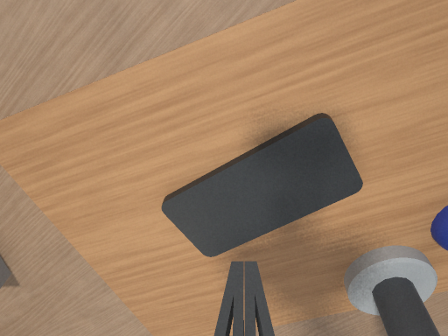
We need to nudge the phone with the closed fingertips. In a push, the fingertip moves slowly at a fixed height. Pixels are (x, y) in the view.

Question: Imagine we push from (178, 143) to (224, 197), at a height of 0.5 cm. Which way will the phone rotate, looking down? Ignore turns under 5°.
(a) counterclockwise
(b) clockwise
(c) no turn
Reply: a
